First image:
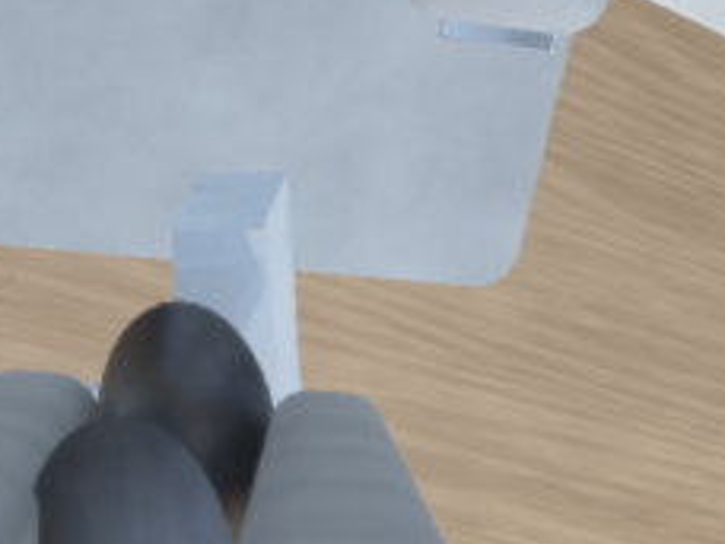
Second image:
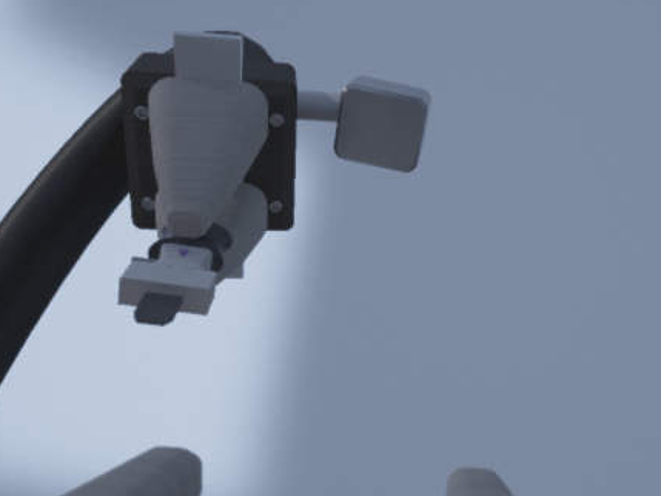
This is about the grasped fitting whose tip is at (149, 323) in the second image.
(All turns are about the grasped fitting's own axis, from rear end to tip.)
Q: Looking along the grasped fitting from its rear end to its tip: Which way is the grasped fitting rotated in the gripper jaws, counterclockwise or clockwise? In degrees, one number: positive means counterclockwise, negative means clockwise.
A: 6.8

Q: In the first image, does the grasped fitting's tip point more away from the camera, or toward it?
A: away

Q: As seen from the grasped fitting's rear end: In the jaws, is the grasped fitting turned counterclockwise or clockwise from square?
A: counterclockwise
